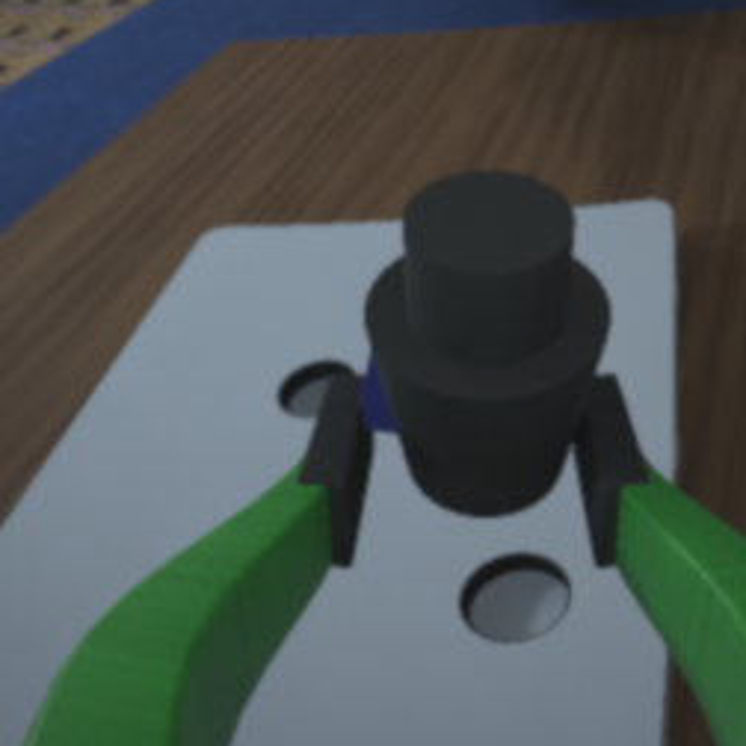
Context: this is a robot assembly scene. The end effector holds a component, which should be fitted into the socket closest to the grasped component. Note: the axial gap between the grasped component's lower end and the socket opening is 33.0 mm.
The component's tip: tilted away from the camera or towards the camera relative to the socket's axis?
away
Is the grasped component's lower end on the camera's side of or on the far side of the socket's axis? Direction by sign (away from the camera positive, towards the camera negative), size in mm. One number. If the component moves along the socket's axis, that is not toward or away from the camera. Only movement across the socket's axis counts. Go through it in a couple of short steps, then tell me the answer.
Tip at (485, 480), socket at (514, 596)
Gap along the axis ≈ 33.0 mm
Pushed straight in, it lands at (524, 586)
Its miss has a component of 6.0 px away from the camera
Scale that way ≈ 4.53 px/mm
Offset = 6.0 / 4.53 = 1.3 mm
Answer: +1.3
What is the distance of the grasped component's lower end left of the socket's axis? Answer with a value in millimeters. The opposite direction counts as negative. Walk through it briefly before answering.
Tip at (485, 480), socket at (514, 596)
Gap along the axis ≈ 33.0 mm
Pushed straight in, it lands at (524, 586)
Its miss has a component of 12.5 px right
Scale that way ≈ 5.81 px/mm
Offset = 12.5 / 5.81 = 2.2 mm
Answer: -2.2
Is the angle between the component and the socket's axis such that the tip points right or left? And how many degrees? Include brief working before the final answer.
Tip at (485, 480)
50 mm back along its center line: (488, 228)
If it were straight, that would be at (398, 224)
The difference has a component of 82.3 px right
At about 8.49 px/mm, that's 82.3 / 8.49 = 9.7 mm
Its rear end leans asin(9.7 / 50) = 11° that way, so its tip points left
Answer: 11° left
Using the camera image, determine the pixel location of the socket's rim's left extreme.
(464, 612)
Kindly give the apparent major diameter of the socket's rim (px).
105
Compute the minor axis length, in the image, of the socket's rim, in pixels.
82
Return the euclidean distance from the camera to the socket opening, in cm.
16.9 cm
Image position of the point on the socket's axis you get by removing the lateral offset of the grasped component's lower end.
(473, 490)
